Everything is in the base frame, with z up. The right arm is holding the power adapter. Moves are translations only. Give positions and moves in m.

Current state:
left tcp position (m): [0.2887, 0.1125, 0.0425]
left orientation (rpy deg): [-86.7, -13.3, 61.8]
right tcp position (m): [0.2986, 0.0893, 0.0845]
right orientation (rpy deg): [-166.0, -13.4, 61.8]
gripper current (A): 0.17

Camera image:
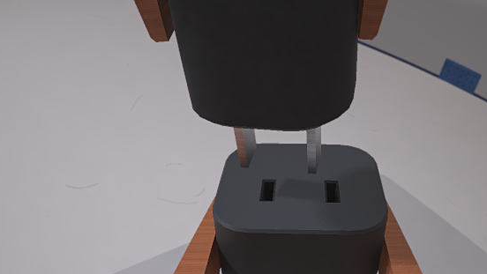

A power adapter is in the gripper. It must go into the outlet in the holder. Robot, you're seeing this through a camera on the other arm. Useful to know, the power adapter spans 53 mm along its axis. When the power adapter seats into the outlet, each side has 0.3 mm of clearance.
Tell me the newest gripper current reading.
0.17 A
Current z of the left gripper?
0.0425 m
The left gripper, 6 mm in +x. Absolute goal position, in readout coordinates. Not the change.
[0.2947, 0.1125, 0.0425]
